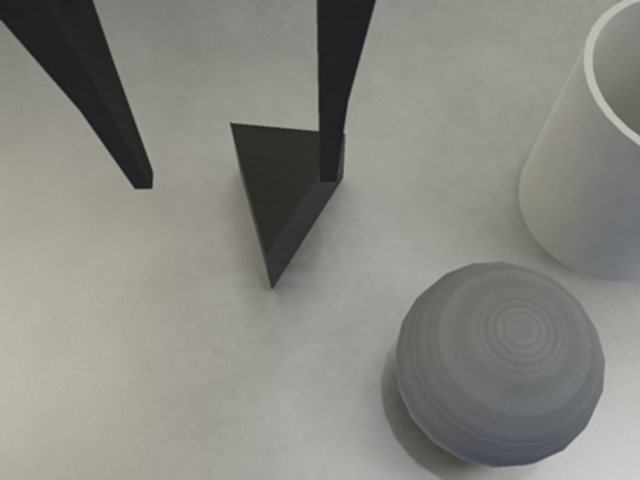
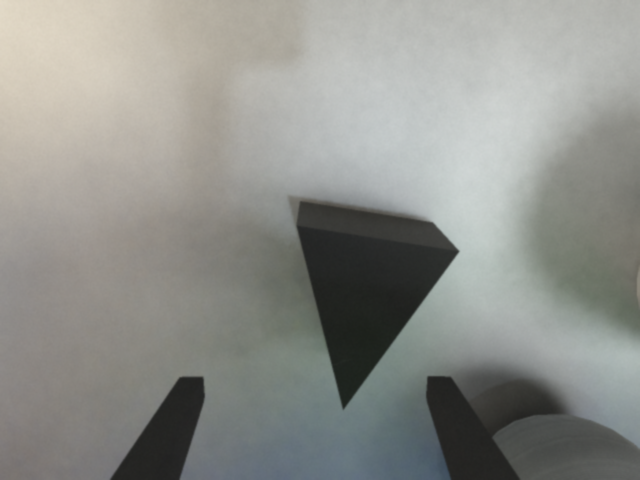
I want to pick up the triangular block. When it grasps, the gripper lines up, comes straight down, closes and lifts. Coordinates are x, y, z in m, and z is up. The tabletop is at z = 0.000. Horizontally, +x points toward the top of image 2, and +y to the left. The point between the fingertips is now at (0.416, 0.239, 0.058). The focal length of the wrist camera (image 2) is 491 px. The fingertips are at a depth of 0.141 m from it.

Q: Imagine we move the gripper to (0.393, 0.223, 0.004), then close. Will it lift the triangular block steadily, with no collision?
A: Yes.

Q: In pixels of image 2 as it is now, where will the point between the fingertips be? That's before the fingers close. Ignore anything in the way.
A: (356, 361)

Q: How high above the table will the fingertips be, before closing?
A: 0.004 m

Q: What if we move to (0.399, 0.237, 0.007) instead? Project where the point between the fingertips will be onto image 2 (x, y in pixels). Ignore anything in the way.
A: (321, 351)

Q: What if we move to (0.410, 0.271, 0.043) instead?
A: (216, 376)

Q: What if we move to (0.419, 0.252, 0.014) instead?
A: (280, 312)

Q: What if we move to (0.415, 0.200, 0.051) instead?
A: (443, 374)

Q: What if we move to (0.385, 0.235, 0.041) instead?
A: (326, 437)

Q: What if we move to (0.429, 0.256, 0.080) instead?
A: (244, 392)
